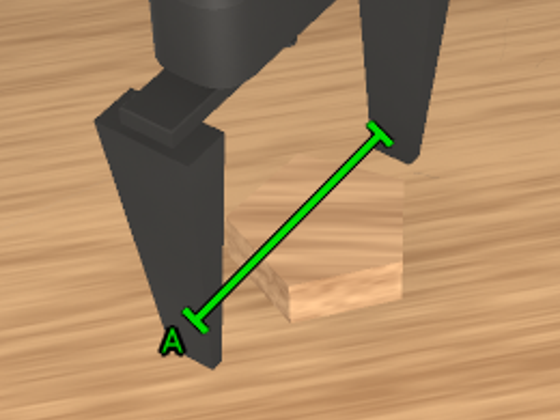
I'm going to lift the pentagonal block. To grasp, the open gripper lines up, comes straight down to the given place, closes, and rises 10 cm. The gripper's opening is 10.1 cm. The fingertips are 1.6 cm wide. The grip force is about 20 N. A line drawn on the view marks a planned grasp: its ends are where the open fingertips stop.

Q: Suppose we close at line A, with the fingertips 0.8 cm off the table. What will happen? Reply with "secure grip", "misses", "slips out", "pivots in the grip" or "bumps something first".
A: secure grip
